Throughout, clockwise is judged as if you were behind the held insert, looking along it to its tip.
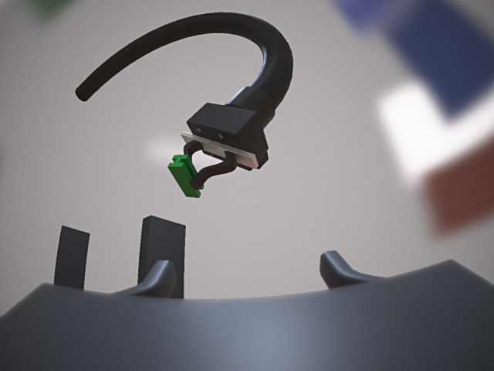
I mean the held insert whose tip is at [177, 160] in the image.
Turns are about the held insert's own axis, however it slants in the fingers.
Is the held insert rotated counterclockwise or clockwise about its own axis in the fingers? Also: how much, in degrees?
24.0° clockwise
